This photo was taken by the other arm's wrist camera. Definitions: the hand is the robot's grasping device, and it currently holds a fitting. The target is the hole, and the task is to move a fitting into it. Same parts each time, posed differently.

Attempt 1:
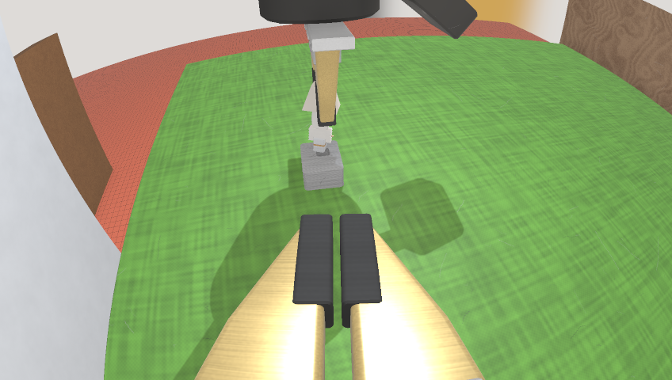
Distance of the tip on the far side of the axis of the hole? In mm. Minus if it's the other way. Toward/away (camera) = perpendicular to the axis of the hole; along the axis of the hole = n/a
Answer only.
3.5
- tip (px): (319, 149)
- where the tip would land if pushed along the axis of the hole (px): (319, 149)
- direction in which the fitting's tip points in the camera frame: [-0.06, 0.75, 0.66]

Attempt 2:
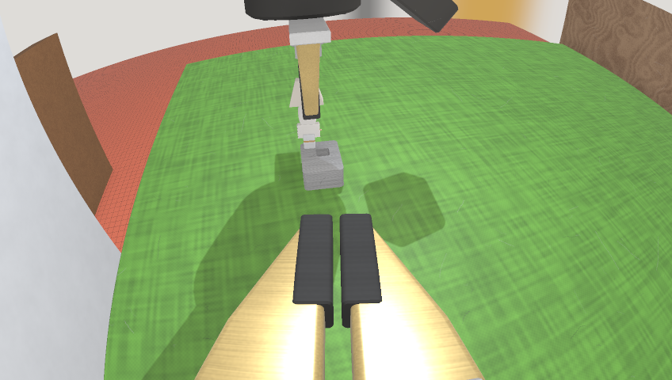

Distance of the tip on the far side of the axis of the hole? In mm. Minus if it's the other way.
6.5
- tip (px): (309, 146)
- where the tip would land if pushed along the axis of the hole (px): (309, 148)
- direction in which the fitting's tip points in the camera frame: [0.03, 0.82, 0.57]
